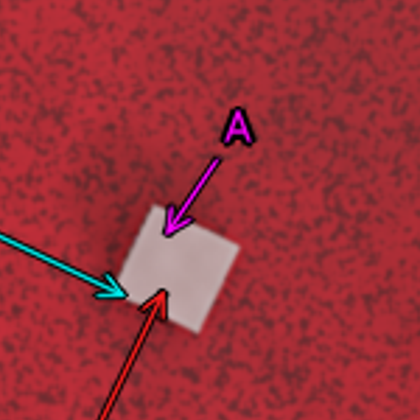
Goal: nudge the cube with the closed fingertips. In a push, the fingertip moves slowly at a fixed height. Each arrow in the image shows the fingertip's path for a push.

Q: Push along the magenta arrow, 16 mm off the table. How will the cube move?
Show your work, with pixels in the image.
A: The push goes from (216, 159) to (168, 232).
In the image, it goes mostly down.
The center of mass is at (172, 268).
The push's line passes left of the center of mass.
Pushing down, left of the center of mass, turns it counterclockwise.
Answer: It slides, and turns counterclockwise by about 25° (seen from above).
